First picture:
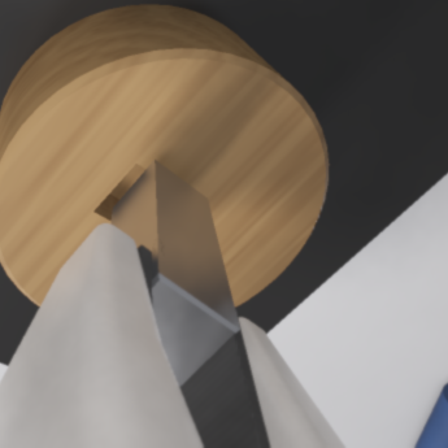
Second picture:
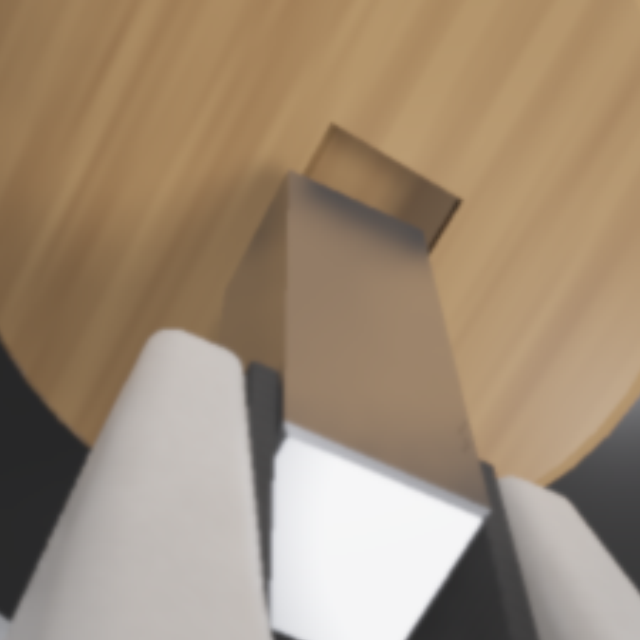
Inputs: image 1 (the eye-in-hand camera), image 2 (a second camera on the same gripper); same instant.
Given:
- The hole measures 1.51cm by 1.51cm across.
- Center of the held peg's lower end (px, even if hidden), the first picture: (159, 202)
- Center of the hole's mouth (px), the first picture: (140, 203)
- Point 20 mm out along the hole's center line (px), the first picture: (160, 266)
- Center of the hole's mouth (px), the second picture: (360, 222)
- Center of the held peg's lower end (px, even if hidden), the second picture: (322, 258)
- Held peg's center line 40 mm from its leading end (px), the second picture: (335, 529)
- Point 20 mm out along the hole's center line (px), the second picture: (317, 288)
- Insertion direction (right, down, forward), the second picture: [0.26, -0.16, 0.95]
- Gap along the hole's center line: 3 mm
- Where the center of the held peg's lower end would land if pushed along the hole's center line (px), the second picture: (329, 248)
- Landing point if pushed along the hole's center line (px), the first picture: (156, 193)
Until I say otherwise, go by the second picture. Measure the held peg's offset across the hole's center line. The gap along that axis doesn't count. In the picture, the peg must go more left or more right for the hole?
More right
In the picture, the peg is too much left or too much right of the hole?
Too much left
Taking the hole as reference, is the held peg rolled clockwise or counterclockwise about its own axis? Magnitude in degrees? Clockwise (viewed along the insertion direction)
Counterclockwise, 1°
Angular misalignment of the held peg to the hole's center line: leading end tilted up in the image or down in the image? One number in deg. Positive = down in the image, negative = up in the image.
-8
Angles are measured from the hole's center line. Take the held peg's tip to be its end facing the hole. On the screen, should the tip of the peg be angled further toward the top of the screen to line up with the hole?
No
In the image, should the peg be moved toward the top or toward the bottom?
Top
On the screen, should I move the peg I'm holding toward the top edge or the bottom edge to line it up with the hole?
top
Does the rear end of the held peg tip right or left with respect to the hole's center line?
Right
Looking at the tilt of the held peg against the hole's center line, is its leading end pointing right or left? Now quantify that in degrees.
Left, 13°
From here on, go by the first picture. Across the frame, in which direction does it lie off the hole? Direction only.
right
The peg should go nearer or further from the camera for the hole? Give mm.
Further, 1 mm.
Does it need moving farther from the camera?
Yes.
